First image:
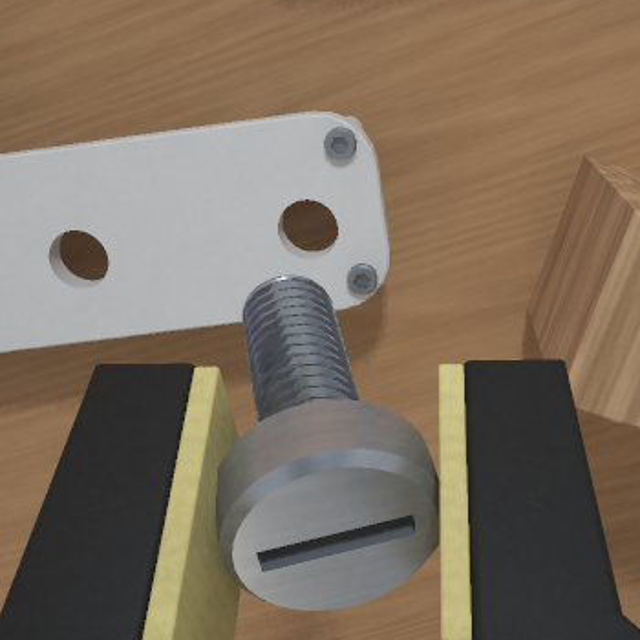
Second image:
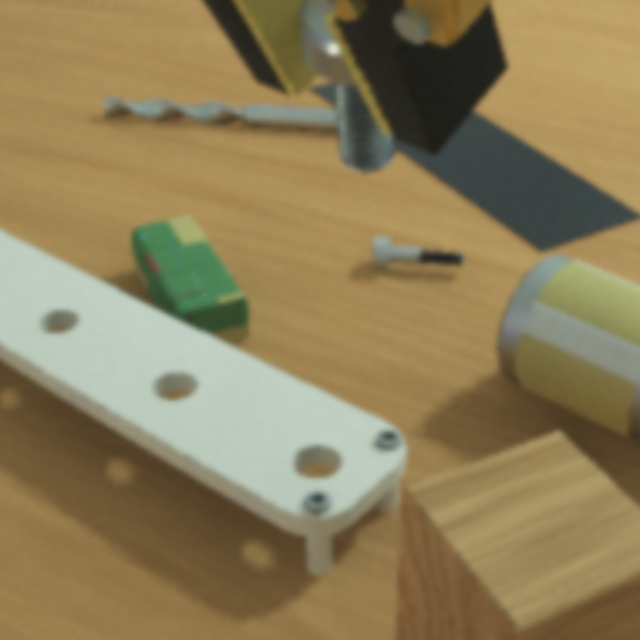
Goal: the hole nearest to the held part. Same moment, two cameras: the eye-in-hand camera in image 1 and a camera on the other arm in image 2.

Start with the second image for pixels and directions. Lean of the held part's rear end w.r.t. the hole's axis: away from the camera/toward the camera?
Toward
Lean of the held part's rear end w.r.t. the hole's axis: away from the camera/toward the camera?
Toward
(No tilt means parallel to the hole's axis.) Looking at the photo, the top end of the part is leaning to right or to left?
left
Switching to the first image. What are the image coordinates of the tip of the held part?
(287,311)
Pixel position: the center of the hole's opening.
(308,229)
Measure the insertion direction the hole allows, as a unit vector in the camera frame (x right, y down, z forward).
[0.01, -0.36, 0.93]
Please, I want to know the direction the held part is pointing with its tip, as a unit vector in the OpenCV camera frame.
[-0.23, -0.62, 0.75]
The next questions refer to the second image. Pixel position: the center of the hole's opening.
(317,461)
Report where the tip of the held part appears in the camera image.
(367,152)
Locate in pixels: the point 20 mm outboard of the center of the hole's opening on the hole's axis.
(315,386)
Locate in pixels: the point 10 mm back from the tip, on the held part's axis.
(365,113)
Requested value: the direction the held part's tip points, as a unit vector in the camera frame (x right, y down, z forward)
[0.00, 0.54, 0.84]
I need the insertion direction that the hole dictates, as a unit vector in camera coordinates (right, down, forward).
[-0.03, 0.82, 0.57]
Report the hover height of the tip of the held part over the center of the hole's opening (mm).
70.9
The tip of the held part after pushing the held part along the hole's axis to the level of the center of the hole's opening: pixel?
(364,460)
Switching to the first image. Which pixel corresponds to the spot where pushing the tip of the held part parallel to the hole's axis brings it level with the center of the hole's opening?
(344,189)
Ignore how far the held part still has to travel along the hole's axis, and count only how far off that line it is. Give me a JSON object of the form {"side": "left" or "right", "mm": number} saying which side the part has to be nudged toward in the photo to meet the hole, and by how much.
{"side": "left", "mm": 6.7}
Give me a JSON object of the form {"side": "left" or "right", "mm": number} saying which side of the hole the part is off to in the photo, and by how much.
{"side": "right", "mm": 6.7}
